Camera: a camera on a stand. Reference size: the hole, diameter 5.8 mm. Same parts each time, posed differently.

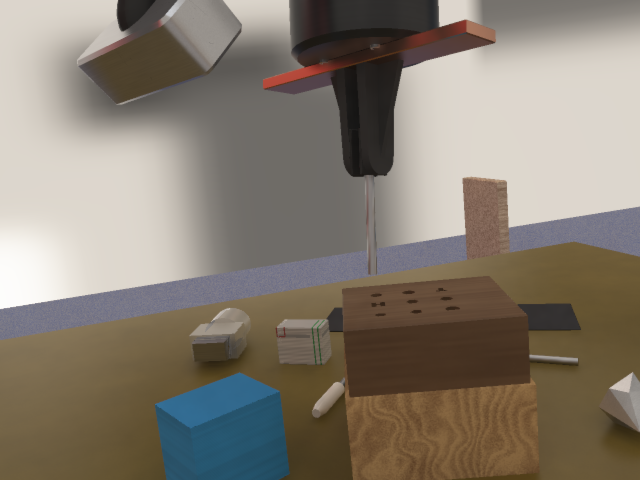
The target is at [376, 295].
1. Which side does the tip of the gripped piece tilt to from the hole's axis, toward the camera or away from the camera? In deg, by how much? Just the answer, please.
9.5 degrees toward
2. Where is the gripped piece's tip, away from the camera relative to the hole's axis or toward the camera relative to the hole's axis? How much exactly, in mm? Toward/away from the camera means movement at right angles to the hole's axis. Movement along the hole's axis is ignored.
0.8 mm away
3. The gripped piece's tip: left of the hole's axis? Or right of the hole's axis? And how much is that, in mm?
1.0 mm left
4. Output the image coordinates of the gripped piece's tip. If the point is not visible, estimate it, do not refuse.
[372, 274]
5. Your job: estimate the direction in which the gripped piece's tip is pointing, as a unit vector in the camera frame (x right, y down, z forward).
[0.04, 1.00, 0.02]
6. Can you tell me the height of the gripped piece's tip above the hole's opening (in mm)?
10.8

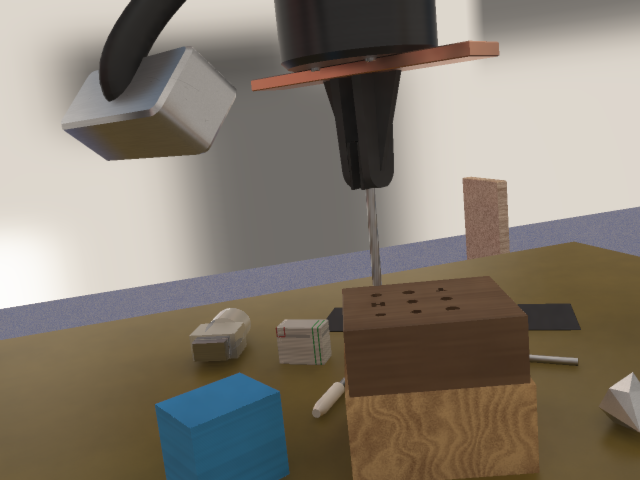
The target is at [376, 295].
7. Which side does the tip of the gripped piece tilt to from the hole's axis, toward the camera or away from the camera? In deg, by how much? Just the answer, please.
1.0 degrees away
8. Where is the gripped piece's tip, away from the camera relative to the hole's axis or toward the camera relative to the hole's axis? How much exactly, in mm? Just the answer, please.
1.2 mm away
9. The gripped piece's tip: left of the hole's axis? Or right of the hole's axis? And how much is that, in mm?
0.9 mm right
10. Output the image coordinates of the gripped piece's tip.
[377, 284]
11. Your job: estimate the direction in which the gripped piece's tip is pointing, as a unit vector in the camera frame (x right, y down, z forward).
[0.09, 0.98, 0.20]
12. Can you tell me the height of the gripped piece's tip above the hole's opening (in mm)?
5.2

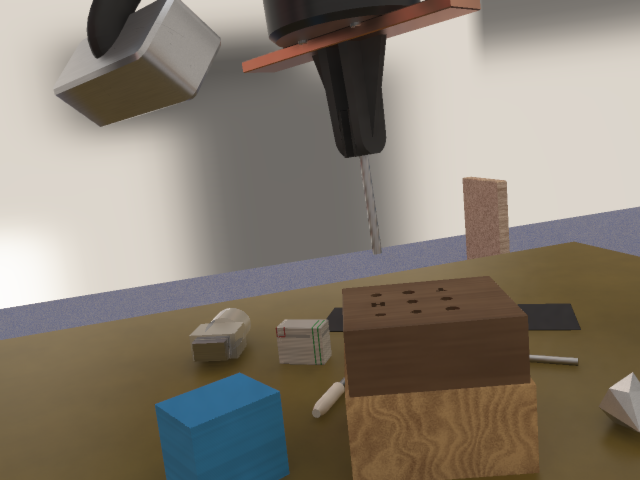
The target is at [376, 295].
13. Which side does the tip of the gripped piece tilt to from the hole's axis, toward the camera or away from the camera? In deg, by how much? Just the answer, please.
2.5 degrees toward
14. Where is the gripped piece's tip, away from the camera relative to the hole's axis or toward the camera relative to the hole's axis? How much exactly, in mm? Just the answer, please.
3.6 mm away
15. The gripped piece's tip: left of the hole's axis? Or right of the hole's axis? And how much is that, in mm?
2.4 mm right
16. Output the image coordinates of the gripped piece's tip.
[377, 253]
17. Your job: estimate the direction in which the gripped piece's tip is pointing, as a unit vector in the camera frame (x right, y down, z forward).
[0.15, 0.98, 0.14]
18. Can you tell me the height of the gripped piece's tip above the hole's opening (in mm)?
20.8

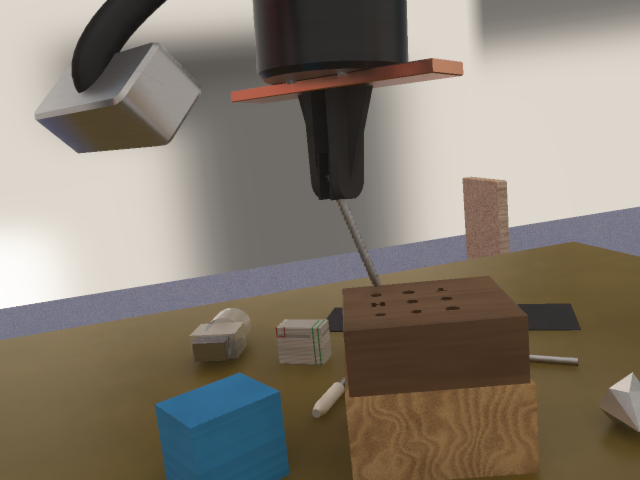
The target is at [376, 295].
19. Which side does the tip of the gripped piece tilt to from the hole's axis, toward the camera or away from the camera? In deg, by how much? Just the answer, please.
4.5 degrees away
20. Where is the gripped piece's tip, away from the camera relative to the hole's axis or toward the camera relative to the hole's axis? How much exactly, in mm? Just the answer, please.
9.6 mm away
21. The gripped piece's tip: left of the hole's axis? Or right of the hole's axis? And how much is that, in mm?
1.0 mm right
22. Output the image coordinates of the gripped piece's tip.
[377, 284]
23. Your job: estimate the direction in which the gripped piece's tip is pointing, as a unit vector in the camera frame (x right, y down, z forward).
[0.40, 0.89, 0.22]
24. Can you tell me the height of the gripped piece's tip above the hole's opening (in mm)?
2.7

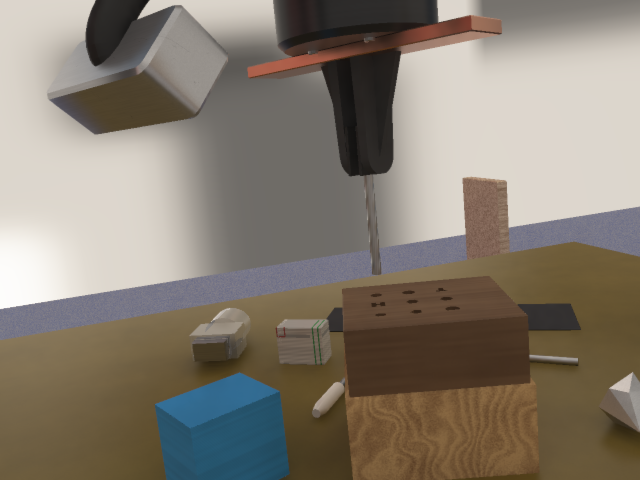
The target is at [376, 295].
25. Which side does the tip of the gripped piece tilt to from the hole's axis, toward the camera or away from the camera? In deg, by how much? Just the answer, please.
3.0 degrees away
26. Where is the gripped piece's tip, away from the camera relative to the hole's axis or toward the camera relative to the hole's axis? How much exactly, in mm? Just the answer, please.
5.2 mm toward
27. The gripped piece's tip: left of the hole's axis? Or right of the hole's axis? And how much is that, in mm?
1.2 mm right
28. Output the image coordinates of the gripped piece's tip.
[376, 273]
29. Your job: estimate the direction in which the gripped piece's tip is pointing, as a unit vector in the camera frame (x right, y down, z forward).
[0.11, 0.97, 0.24]
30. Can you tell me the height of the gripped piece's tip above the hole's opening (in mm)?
12.4

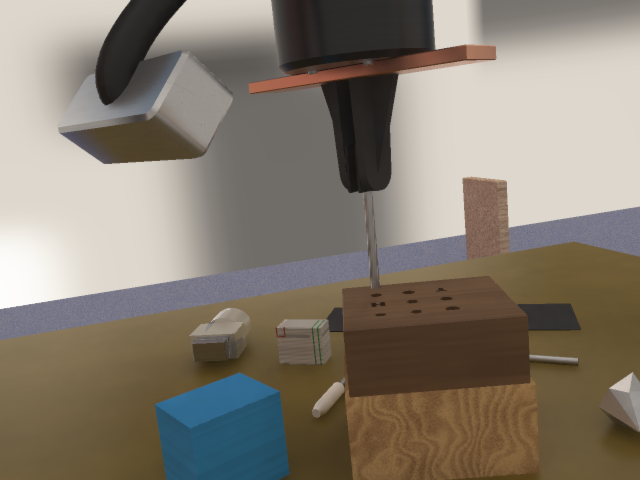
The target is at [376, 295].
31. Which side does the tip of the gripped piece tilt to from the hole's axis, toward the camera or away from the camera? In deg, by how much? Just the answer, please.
0.0 degrees
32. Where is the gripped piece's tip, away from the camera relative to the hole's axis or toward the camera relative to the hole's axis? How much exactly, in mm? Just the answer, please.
0.0 mm
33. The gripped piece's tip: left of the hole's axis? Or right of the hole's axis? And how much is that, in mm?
0.0 mm
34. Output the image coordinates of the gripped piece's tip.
[375, 287]
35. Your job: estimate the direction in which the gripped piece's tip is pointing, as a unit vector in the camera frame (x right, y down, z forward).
[0.10, 0.98, 0.18]
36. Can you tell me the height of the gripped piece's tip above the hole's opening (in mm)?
3.8

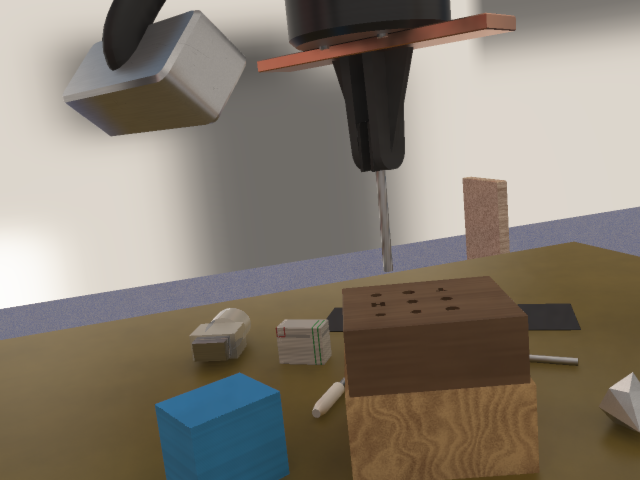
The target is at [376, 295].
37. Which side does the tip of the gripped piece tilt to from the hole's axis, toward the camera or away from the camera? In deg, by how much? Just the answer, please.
0.0 degrees
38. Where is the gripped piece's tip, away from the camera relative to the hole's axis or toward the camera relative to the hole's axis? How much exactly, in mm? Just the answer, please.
6.6 mm toward
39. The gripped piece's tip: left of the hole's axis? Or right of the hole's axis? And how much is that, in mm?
7.0 mm right
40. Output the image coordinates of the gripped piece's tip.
[388, 270]
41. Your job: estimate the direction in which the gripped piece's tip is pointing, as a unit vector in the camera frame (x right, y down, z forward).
[0.10, 0.98, 0.18]
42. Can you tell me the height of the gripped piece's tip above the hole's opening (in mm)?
13.9

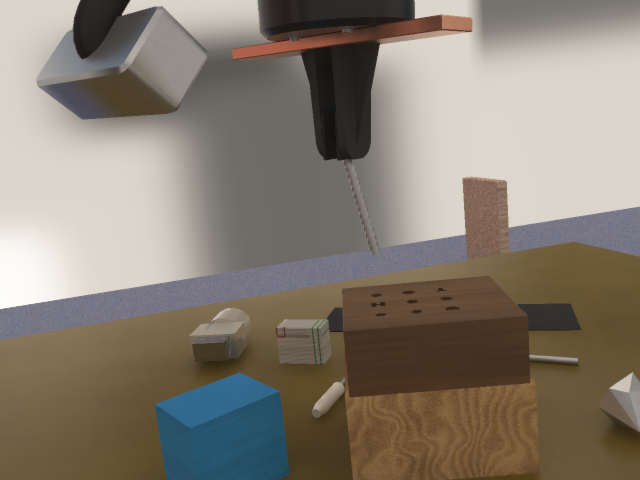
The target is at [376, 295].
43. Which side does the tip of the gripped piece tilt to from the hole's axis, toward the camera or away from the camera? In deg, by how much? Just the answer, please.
7.9 degrees toward
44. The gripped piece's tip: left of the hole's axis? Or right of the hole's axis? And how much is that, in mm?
1.7 mm right
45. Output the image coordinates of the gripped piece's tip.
[376, 253]
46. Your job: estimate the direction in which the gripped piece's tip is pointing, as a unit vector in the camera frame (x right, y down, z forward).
[0.29, 0.96, 0.03]
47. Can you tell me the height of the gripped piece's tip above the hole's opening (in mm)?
21.4
